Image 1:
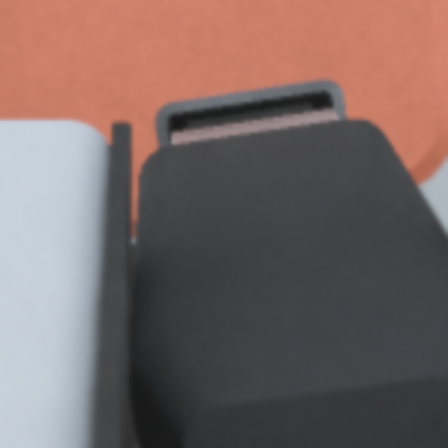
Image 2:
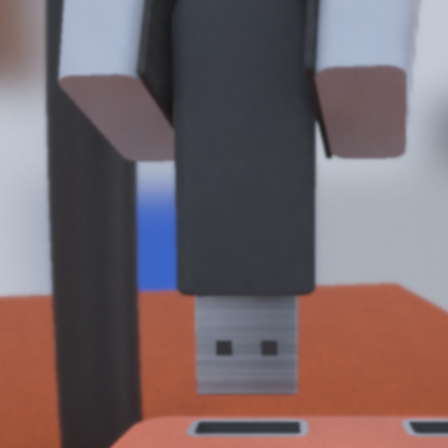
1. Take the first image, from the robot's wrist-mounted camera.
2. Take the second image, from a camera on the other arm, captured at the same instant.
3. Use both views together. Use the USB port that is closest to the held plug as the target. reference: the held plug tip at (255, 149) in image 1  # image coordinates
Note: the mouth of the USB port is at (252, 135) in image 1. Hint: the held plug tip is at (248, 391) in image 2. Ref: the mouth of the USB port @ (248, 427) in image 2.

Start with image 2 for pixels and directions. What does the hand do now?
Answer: It's lined up and straight, so push it straight in.

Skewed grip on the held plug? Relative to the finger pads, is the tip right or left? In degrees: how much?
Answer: 0°

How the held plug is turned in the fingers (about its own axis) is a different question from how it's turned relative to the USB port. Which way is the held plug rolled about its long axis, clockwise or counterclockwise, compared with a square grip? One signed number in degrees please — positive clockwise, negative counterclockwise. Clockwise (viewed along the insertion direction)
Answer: -9
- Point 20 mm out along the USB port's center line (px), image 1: (272, 213)
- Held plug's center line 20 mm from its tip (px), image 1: (277, 235)
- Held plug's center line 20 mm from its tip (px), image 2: (247, 224)
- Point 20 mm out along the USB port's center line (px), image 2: (247, 263)
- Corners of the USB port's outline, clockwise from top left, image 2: (199, 421), (300, 421), (300, 434), (193, 434)
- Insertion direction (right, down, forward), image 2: [0.00, 0.99, 0.10]
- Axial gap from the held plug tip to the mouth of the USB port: 5 mm
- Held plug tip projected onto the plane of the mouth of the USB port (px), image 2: (248, 427)
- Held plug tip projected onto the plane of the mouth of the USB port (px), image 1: (252, 134)
